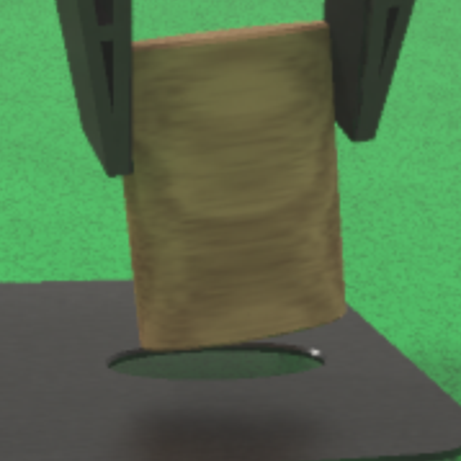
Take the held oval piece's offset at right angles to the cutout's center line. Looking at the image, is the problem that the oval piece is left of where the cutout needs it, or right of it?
It's right of it.
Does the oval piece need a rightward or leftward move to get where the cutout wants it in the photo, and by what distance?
Leftward, 4.6 mm
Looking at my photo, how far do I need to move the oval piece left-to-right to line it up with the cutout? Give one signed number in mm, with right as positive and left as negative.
-4.6 mm
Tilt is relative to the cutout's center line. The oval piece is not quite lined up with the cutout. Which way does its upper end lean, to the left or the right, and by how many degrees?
To the left, 10°
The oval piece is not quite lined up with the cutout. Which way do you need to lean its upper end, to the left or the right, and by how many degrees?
To the right, 10°
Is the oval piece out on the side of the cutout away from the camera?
No
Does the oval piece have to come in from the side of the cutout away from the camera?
No
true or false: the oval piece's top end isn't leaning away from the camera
false
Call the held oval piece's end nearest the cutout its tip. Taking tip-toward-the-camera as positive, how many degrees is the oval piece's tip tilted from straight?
4 degrees
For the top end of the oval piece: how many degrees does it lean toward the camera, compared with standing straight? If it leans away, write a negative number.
-4°
